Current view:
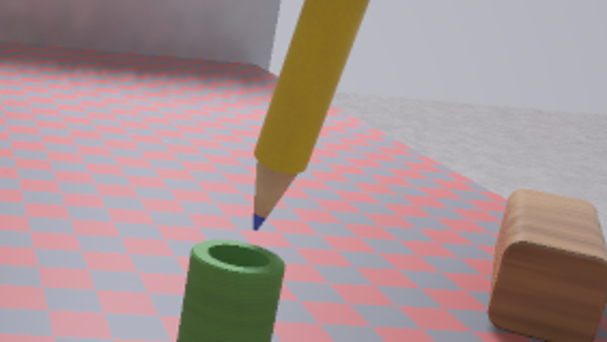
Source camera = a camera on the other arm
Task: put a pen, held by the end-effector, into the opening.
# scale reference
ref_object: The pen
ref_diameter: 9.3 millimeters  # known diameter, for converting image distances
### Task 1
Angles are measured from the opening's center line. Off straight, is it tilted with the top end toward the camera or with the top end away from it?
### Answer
Top toward
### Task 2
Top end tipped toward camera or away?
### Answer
toward
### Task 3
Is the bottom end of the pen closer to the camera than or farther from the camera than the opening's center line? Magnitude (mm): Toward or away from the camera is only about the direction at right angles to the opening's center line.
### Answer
Farther, 15.1 mm
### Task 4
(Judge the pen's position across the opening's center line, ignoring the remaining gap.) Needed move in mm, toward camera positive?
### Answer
15.1 mm
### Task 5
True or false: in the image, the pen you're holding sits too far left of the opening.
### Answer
False
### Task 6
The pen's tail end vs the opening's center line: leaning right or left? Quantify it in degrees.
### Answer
Right, 8 degrees
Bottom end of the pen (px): (255, 229)
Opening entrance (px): (238, 255)
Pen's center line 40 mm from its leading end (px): (327, 26)
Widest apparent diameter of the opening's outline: 63 px
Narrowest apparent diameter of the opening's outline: 20 px
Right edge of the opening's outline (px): (269, 261)
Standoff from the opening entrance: 0.3 mm
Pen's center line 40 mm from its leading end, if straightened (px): (295, 6)
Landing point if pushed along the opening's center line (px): (254, 230)
